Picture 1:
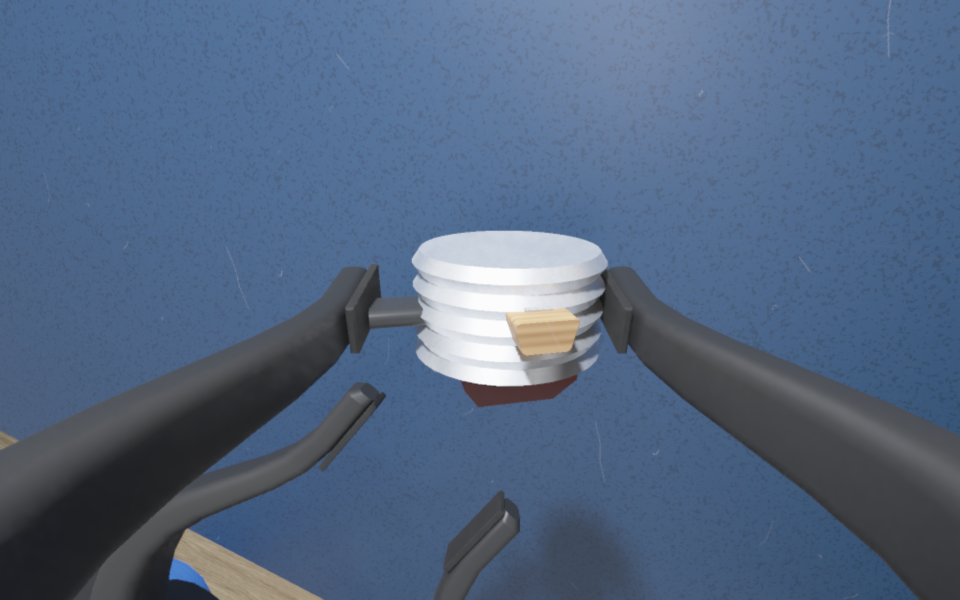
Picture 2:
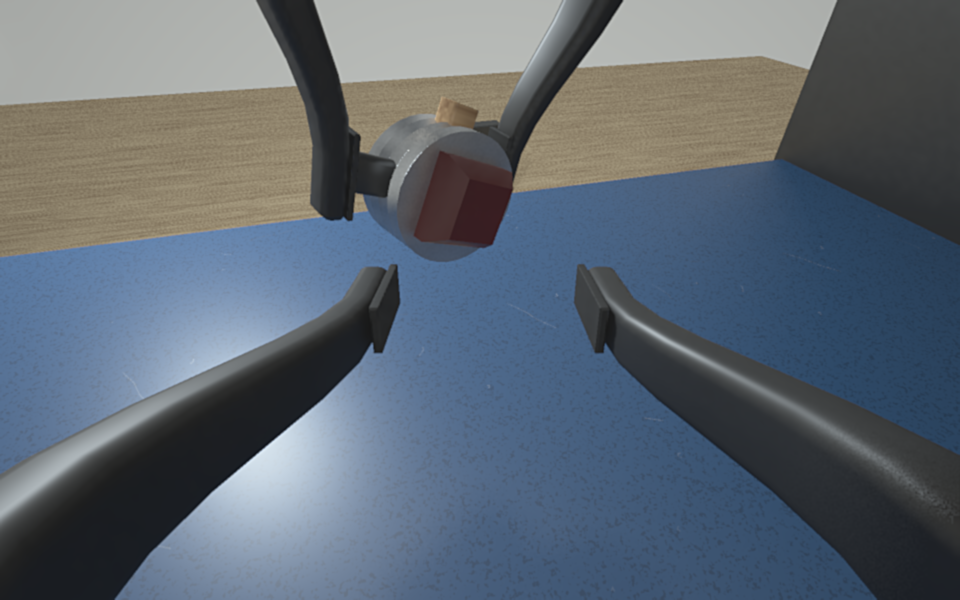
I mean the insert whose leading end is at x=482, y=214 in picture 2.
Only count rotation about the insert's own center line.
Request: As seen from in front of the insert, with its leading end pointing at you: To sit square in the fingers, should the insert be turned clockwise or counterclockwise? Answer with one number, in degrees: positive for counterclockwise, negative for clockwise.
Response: 13
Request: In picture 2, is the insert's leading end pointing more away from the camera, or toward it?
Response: Toward
